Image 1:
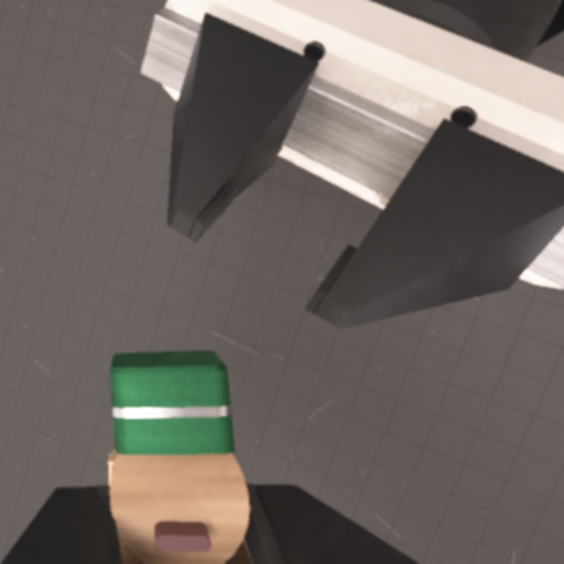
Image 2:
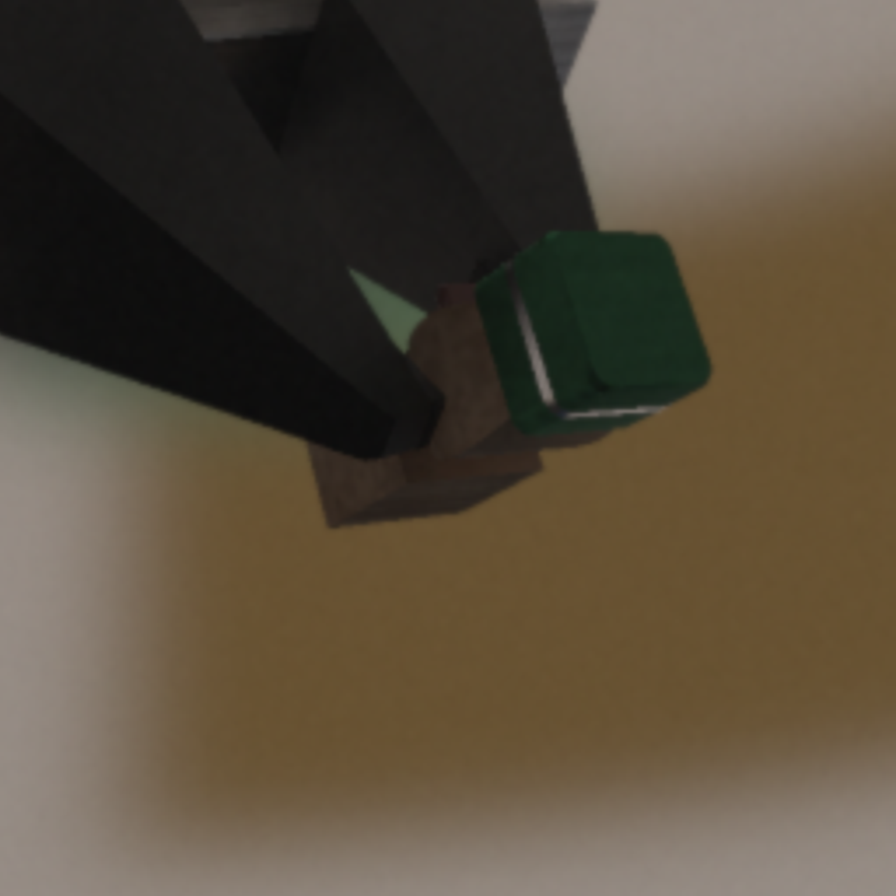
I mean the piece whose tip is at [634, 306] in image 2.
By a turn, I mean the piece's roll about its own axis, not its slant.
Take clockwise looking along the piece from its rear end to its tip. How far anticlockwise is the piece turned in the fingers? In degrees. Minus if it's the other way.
9
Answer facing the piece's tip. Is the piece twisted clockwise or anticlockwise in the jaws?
clockwise
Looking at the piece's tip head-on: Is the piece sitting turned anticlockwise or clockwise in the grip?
clockwise
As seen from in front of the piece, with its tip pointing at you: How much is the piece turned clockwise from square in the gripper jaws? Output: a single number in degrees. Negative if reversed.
9
